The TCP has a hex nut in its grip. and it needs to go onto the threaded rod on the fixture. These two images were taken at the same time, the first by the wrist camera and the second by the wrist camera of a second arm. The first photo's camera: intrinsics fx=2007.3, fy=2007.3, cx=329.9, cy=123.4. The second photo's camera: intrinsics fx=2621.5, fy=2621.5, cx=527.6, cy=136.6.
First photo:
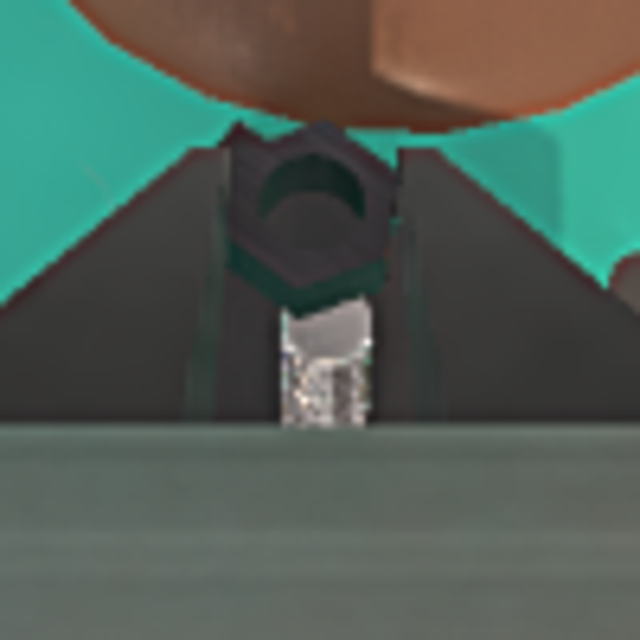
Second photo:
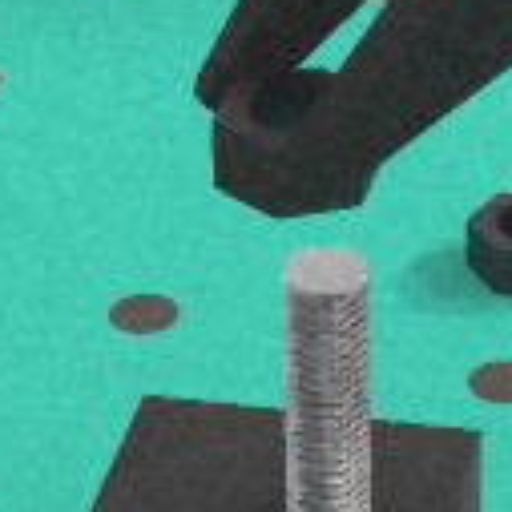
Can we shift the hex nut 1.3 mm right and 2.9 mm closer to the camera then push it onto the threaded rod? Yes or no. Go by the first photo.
Yes. It's already straight, so go ahead.
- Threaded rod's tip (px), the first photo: [327, 322]
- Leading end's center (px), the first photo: [311, 238]
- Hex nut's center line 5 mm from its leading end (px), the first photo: [312, 212]
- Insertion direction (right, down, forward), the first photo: [-0.01, 0.46, 0.89]
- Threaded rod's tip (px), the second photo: [325, 268]
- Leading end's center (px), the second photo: [299, 177]
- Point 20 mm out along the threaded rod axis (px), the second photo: [322, 69]
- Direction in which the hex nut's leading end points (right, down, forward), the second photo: [-0.03, 0.86, 0.51]
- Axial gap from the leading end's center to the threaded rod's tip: 10.9 mm
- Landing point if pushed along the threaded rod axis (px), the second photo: [301, 283]
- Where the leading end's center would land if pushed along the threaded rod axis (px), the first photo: [311, 290]
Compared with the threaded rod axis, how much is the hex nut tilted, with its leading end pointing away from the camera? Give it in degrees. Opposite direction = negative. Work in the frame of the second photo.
0
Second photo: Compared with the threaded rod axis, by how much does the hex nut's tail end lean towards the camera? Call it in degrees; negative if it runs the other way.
0
